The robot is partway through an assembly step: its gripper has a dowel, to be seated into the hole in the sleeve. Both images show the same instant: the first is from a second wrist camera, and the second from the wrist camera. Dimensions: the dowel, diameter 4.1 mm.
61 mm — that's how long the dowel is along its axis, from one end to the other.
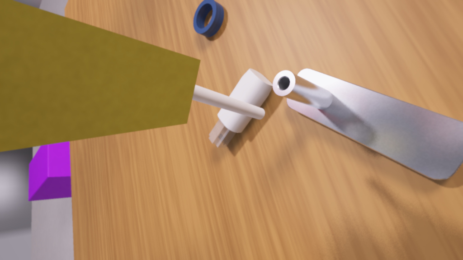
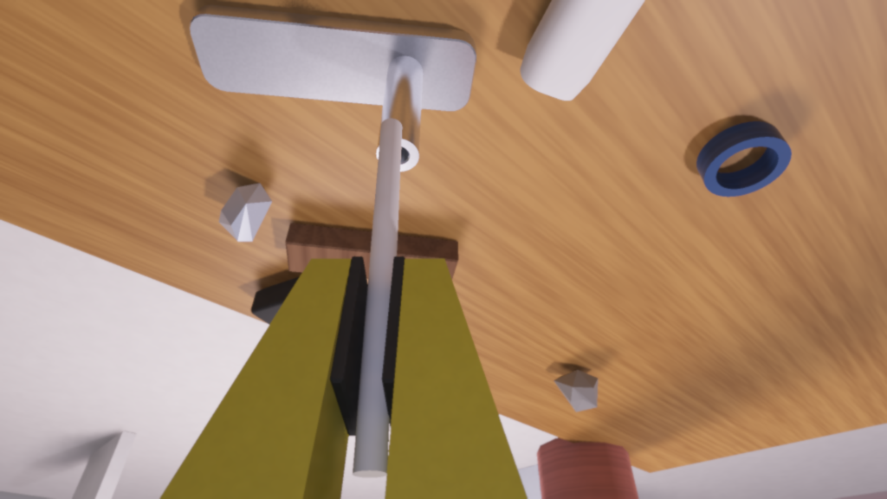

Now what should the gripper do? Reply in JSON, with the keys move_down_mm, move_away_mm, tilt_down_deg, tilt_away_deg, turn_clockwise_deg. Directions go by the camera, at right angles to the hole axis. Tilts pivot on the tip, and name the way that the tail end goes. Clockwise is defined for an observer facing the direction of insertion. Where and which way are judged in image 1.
{"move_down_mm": -12.7, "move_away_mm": -0.4, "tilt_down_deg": 3, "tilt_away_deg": -1, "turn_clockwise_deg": 0}
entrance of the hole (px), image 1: (283,83)
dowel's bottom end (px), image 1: (260,113)
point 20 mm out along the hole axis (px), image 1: (248,68)
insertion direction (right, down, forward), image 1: [0.68, 0.09, 0.73]
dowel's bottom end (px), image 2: (391,126)
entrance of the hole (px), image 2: (397,155)
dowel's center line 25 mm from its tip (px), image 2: (385,230)
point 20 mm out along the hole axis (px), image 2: (391,222)
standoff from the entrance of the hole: 7 mm
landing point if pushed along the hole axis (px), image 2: (393,105)
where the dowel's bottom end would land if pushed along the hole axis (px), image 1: (271,116)
